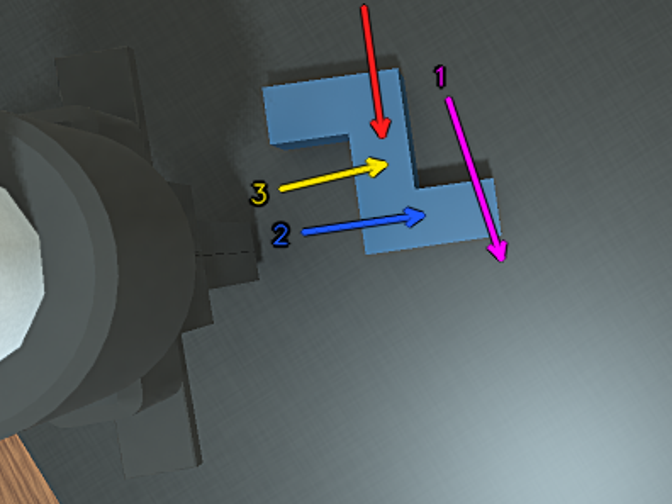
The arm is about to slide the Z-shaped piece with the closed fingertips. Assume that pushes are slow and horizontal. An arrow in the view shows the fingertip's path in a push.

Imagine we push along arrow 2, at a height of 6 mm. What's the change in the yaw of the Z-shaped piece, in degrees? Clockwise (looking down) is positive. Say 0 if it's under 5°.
-29
